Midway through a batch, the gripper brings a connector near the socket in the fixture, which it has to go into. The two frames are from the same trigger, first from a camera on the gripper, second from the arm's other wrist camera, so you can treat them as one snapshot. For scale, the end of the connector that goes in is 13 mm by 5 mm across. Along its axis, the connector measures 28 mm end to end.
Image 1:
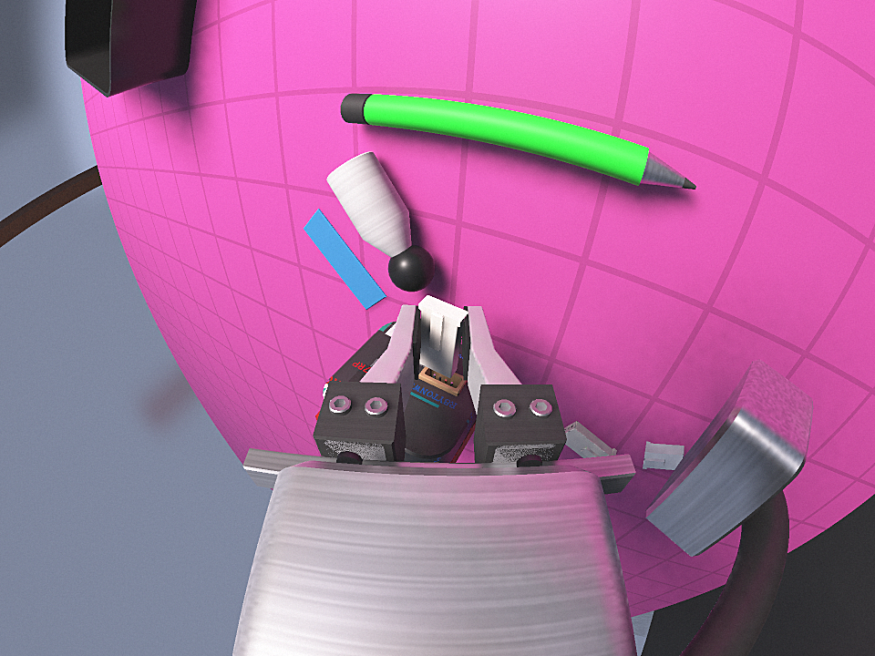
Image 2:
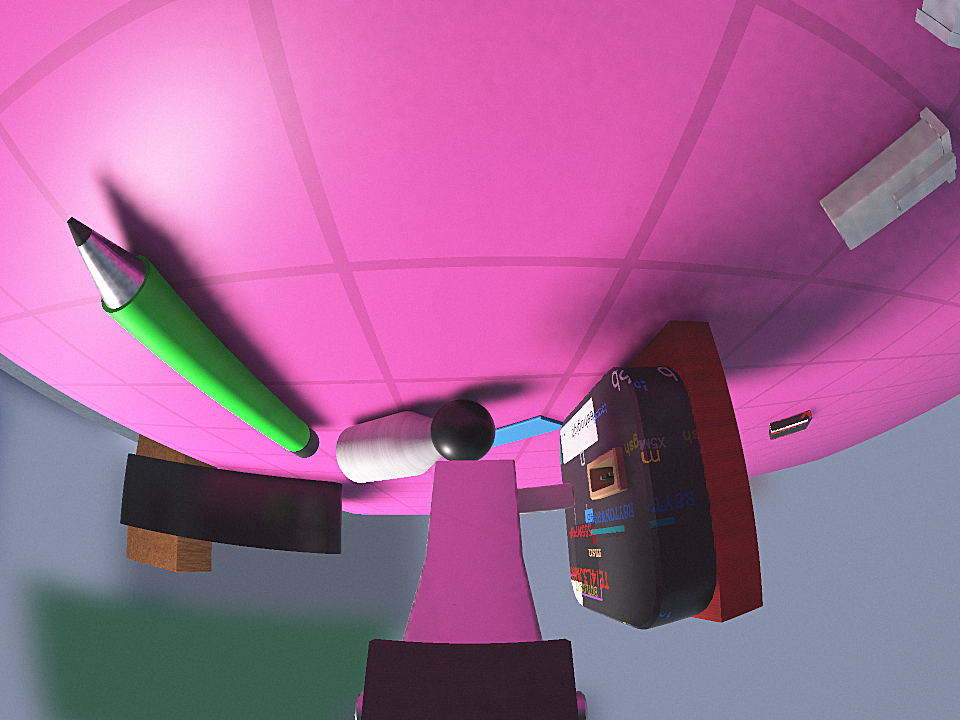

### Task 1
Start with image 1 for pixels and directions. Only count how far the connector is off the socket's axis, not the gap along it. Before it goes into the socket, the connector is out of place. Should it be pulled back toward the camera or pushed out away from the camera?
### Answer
Pushed out
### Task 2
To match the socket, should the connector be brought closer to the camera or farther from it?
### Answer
Farther
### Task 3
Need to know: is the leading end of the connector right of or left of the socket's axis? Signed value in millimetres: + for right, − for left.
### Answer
-2.6
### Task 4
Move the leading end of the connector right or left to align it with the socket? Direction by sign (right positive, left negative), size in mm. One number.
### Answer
2.6
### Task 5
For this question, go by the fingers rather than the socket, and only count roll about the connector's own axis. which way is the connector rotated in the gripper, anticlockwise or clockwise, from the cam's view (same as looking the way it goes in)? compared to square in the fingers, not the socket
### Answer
clockwise
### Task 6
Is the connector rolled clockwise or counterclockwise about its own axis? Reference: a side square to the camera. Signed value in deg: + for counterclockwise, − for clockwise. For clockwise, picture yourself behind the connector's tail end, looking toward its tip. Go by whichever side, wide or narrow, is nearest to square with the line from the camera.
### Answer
-26
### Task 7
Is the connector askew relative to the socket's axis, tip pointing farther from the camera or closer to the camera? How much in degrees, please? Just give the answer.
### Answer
2° farther
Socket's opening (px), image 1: (443,376)
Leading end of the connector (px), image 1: (437,366)
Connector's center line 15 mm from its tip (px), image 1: (440,337)
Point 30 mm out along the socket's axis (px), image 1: (452,315)
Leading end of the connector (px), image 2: (565,497)
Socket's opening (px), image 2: (600,475)
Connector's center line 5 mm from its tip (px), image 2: (542,500)
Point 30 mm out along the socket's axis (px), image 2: (462,484)
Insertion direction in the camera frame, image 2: [1.00, -0.01, 0.10]
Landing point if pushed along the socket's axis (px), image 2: (600,493)
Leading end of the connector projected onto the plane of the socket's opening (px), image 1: (435,381)
